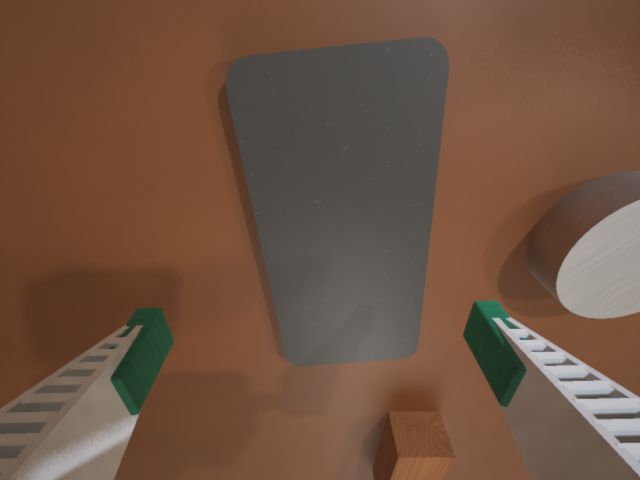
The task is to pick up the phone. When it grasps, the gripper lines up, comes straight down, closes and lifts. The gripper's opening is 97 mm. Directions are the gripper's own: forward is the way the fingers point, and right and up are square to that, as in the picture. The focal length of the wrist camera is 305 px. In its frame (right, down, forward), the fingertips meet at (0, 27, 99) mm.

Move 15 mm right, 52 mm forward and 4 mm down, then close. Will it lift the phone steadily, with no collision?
Yes.

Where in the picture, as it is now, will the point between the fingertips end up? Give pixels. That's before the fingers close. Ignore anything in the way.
(348, 246)

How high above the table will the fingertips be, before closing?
6 mm
